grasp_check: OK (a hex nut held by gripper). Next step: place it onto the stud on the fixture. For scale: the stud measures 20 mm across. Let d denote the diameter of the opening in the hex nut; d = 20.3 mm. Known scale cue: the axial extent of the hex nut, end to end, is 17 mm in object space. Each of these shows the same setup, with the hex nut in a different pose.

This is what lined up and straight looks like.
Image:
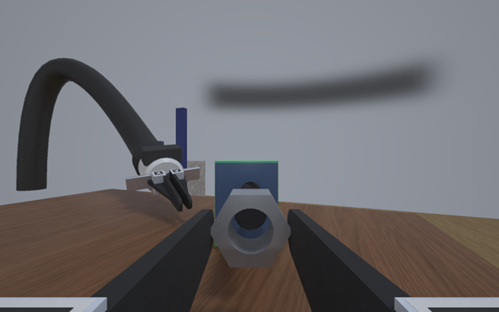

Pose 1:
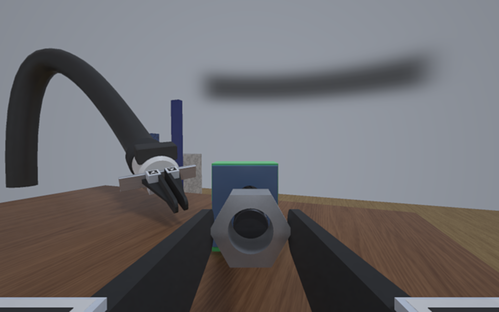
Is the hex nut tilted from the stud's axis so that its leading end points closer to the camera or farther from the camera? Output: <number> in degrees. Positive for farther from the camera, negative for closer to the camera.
2.2
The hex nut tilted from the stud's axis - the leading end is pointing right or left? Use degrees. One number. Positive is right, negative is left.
0.9
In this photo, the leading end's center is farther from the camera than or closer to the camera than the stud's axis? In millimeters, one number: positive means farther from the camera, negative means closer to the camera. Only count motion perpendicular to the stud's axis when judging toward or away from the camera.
-5.1
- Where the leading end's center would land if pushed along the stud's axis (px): (250,217)
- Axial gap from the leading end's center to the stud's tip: 2.9 mm

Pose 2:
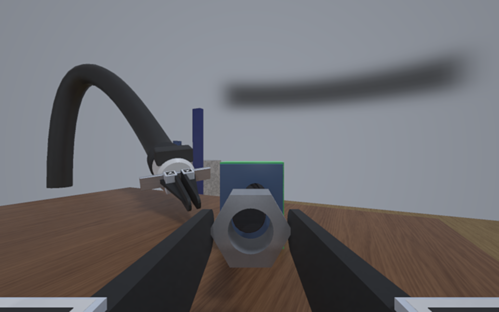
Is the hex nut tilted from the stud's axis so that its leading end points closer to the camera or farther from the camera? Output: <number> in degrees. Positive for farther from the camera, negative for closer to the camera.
1.4
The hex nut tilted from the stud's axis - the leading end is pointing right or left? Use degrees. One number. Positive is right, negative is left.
-4.3
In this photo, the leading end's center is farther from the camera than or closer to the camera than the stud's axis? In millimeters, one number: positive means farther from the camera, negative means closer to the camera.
-1.9
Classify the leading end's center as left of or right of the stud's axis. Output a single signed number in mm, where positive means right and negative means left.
1.6
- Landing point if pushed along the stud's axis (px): (251,214)
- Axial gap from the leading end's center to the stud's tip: 9.6 mm

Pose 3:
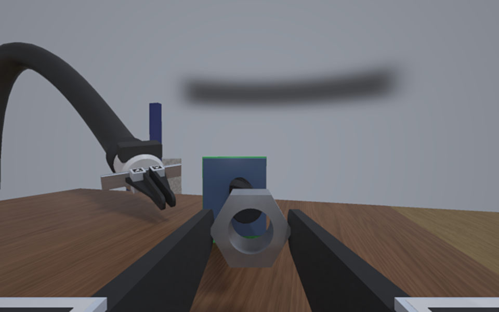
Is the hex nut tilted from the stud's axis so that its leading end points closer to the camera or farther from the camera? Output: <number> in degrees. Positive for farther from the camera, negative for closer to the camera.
2.7
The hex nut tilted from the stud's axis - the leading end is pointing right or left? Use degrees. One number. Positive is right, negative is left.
5.8
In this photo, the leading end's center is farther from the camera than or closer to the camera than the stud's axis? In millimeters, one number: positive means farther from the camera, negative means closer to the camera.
3.4
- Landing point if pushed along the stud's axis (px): (248,213)
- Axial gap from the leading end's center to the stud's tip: 11.8 mm

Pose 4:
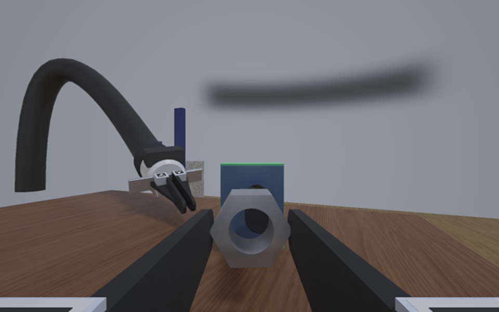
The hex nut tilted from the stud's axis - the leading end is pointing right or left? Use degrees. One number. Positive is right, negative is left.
-2.1
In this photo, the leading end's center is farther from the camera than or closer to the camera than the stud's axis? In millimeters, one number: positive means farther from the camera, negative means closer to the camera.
-3.3
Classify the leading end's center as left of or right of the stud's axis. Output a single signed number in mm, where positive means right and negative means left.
-6.5
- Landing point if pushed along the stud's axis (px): (249,213)
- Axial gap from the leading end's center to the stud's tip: 11.3 mm

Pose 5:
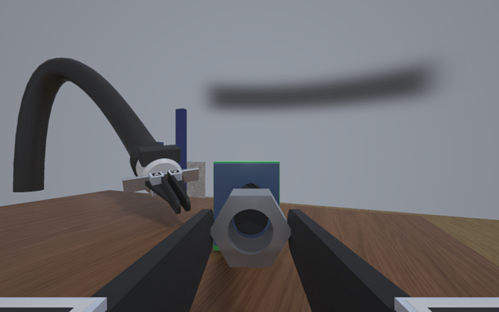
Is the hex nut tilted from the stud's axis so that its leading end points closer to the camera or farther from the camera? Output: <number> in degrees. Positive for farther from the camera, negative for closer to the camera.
-1.8
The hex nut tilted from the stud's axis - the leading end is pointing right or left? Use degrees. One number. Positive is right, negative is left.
1.2
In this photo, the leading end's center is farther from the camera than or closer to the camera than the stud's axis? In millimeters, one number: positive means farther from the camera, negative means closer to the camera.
-0.1
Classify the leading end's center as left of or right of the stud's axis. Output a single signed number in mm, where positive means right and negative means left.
0.0
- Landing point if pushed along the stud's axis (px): (251,217)
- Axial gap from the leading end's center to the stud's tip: 3.4 mm

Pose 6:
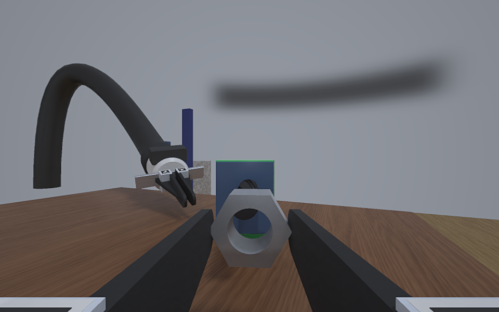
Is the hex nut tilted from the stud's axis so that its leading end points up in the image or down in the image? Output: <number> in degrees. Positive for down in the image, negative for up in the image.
0.1
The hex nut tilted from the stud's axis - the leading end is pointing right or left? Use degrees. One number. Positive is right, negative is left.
2.4
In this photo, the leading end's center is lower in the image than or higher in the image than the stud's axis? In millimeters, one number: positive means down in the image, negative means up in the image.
0.4
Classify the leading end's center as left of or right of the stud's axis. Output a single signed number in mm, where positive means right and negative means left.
5.9
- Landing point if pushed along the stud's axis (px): (253,206)
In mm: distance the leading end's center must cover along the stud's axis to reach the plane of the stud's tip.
Unclear when looking along the axis: probably 24 to 39 mm. A side view would help.

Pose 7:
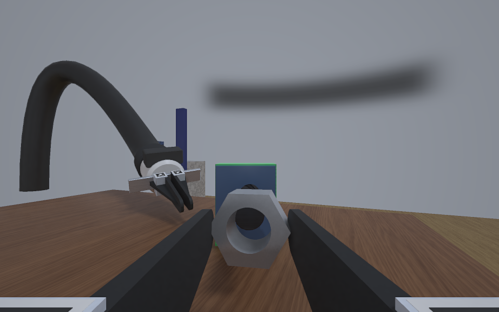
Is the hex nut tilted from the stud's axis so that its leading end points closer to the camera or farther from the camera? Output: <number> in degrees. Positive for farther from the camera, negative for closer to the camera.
2.1
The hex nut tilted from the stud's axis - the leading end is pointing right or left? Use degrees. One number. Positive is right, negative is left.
9.5
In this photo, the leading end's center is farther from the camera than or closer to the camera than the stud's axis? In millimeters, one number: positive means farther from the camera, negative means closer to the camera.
-3.0
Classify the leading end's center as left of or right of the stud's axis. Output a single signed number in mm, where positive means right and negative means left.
2.7
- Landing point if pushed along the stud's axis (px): (253,210)
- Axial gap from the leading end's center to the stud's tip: 19.4 mm
